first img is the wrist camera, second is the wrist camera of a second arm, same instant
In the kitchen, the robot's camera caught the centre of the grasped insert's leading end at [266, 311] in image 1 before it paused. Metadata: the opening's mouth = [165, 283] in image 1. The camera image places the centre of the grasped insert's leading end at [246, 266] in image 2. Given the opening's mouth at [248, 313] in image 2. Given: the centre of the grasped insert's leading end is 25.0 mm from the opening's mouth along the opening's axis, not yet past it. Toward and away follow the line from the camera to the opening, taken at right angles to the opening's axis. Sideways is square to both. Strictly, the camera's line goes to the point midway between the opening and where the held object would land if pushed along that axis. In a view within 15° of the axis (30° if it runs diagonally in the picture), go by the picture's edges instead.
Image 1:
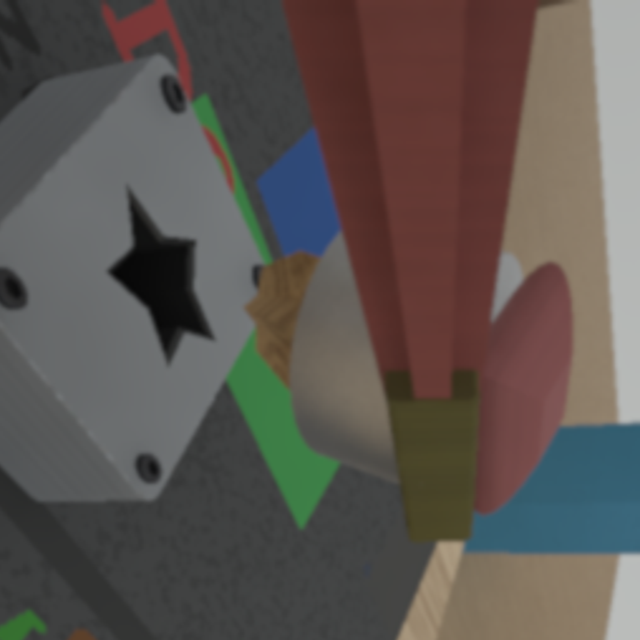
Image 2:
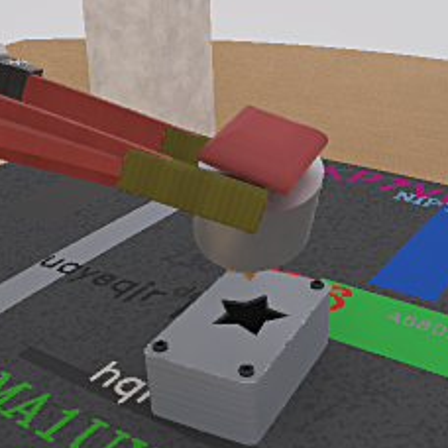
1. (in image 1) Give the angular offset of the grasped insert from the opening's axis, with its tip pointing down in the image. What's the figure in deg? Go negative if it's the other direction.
-19

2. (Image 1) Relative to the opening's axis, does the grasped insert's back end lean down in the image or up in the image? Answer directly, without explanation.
Down

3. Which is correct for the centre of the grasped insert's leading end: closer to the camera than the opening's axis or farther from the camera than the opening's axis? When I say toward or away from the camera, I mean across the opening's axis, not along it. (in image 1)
Closer
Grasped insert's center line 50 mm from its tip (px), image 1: [499, 391]
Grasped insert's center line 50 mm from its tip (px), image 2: [263, 155]
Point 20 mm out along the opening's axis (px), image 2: [247, 268]
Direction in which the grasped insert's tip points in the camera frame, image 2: [-0.10, 0.63, 0.77]
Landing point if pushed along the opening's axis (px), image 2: [247, 324]
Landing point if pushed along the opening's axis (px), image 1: [160, 322]
